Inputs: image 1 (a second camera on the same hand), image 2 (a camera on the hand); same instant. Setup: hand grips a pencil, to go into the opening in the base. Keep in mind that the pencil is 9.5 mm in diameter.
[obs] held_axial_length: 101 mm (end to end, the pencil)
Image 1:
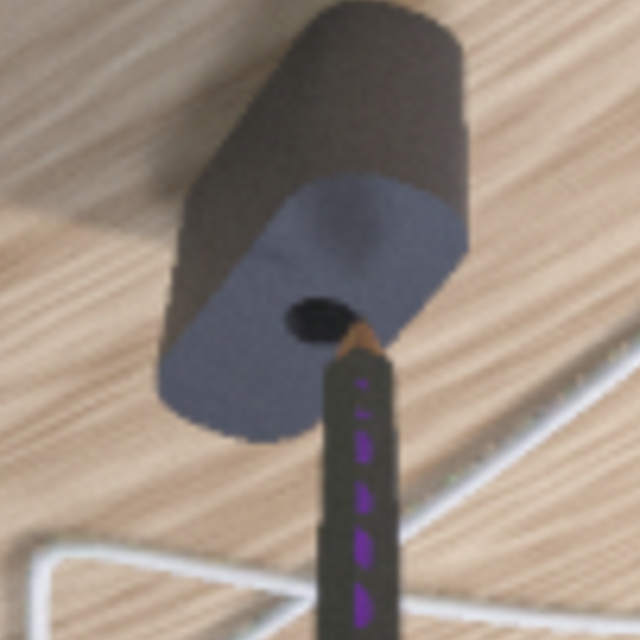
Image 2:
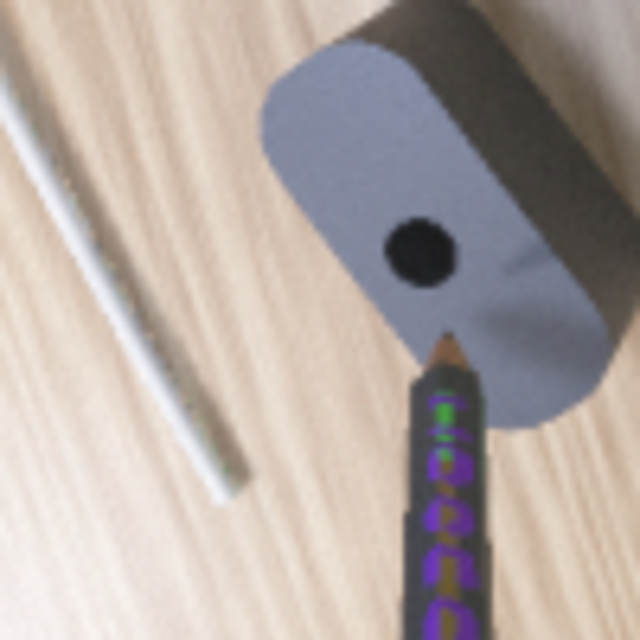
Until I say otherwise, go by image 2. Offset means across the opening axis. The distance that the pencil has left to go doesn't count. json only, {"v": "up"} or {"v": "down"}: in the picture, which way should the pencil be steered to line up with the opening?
{"v": "up"}

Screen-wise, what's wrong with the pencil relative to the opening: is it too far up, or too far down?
It's too far down on the screen.

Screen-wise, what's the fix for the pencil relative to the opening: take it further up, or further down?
Take it further up on the screen.

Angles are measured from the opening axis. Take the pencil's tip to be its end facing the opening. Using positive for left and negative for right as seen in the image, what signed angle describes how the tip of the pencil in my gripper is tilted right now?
15°

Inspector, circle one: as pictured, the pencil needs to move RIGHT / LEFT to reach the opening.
Left

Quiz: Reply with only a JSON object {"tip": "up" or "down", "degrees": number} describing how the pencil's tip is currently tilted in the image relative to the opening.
{"tip": "up", "degrees": 9}

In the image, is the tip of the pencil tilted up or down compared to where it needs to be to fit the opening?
up
